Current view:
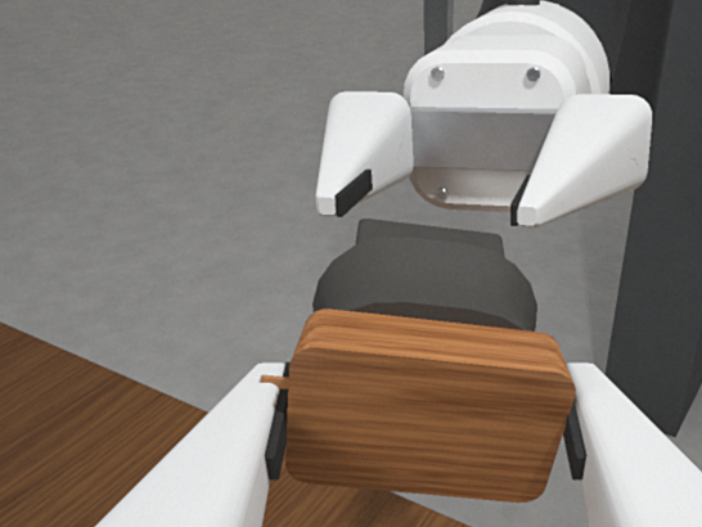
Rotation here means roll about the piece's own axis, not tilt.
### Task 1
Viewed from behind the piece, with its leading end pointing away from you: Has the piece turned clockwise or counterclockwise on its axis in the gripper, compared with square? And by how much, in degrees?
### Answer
clockwise, 8°
